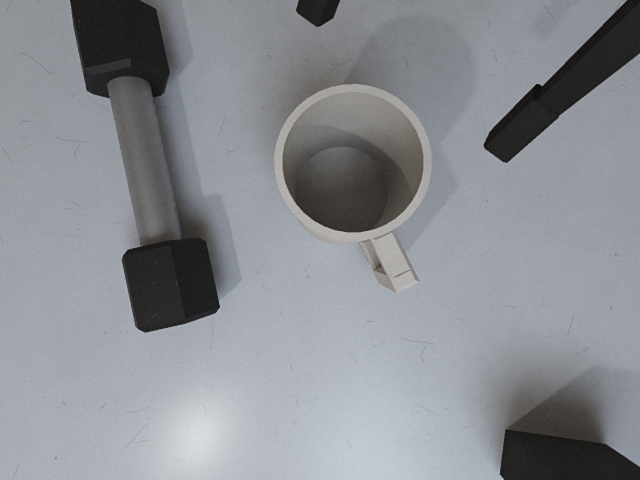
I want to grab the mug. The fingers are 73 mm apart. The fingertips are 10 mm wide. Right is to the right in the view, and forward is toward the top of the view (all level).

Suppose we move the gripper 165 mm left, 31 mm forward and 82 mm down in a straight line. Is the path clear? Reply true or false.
false
